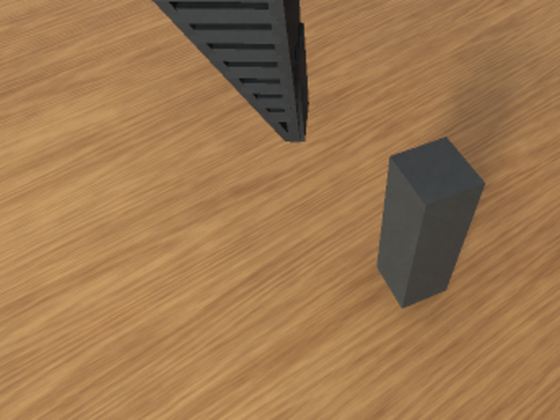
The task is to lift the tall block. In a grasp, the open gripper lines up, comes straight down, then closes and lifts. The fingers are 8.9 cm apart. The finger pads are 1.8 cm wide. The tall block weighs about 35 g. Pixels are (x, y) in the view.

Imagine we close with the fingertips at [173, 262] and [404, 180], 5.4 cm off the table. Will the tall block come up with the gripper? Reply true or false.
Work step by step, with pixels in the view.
Way in: a finger hits the tall block at [410, 150].
Answer: false
